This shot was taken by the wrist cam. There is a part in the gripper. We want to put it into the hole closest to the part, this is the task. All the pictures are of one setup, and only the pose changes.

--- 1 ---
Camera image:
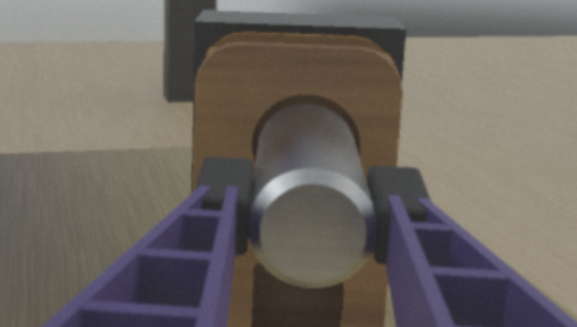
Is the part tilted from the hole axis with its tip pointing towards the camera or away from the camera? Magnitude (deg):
0°

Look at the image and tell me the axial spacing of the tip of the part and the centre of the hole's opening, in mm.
0.2 mm

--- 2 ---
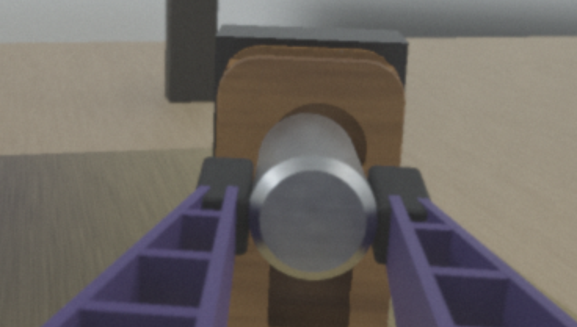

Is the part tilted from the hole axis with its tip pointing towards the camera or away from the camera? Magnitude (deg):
away, 5°

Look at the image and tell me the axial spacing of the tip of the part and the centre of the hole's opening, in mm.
18.8 mm

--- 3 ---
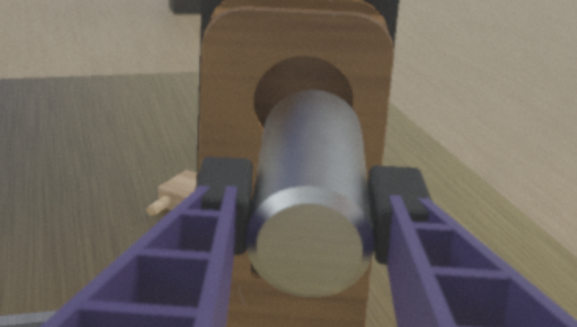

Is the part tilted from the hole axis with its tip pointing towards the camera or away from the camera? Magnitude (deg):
towards, 1°

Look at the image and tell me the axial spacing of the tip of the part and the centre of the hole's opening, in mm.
17.7 mm

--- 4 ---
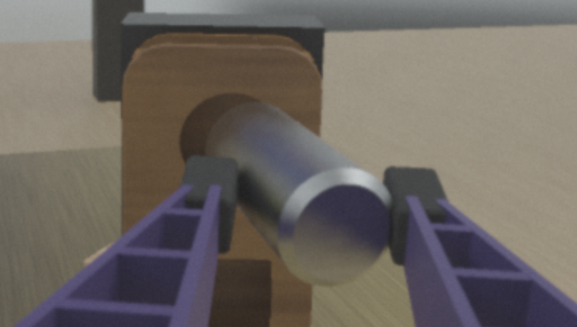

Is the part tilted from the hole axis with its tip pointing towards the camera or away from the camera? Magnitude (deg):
towards, 3°

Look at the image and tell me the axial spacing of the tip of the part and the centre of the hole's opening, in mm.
6.3 mm

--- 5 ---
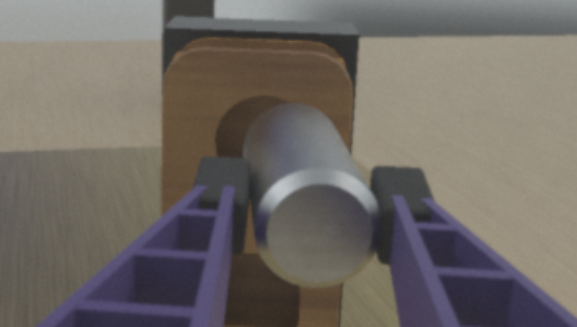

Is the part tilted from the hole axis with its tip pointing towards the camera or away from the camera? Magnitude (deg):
0°

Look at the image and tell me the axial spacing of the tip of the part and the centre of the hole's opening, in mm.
13.8 mm

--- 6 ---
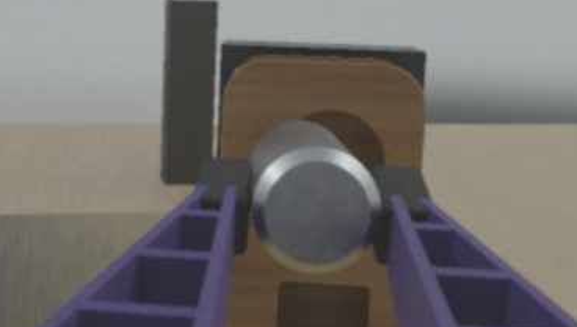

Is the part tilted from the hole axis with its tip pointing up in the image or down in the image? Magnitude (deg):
down, 3°

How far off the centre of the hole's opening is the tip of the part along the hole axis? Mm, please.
Can't tell exactly when looking along the axis: roughly 0 to 12 mm. A side view would settle it.

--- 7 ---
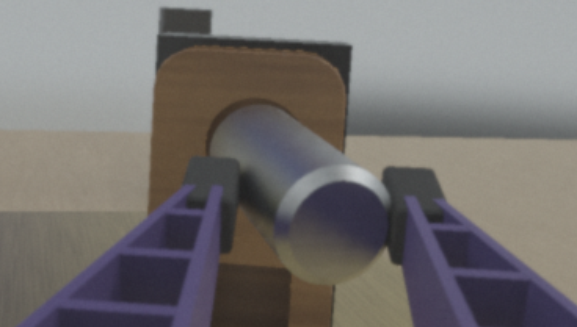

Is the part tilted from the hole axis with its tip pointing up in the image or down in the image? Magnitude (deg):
up, 6°

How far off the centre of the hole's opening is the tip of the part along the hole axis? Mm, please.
Can't tell exactly when looking along the axis: roughly 0 to 21 mm. A side view would settle it.
